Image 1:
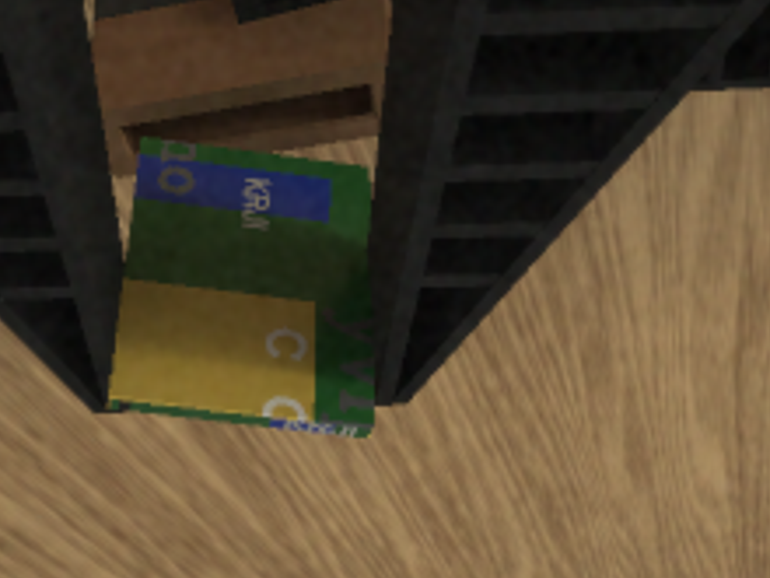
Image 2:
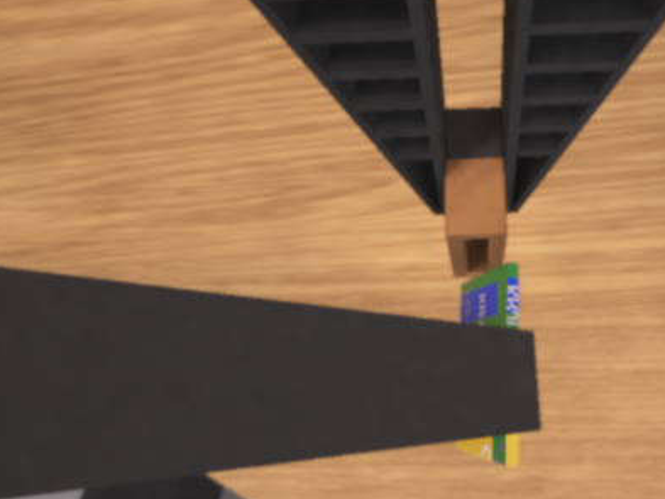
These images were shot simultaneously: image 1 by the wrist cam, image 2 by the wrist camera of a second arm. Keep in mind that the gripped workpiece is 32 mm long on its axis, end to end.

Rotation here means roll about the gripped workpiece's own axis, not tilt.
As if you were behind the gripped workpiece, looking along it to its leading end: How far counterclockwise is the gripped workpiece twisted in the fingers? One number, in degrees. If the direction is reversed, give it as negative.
-9
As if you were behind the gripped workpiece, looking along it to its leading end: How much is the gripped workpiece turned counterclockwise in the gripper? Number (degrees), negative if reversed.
-9
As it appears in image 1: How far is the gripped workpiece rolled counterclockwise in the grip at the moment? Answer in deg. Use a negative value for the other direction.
-9
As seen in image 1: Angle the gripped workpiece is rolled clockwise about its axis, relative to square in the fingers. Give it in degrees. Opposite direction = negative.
+9
